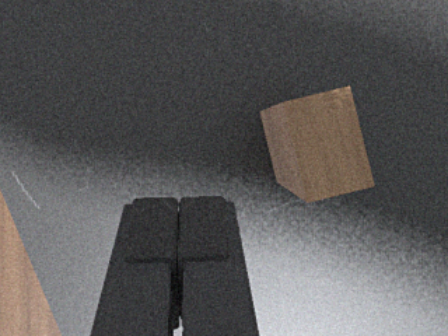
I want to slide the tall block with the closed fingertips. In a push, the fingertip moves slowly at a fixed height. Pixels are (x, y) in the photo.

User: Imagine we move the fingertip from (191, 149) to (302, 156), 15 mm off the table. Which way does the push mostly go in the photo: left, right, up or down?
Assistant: right

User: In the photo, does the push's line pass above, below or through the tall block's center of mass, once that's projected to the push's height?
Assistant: Below it

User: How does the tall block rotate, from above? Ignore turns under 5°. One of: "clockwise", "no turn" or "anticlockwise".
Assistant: anticlockwise
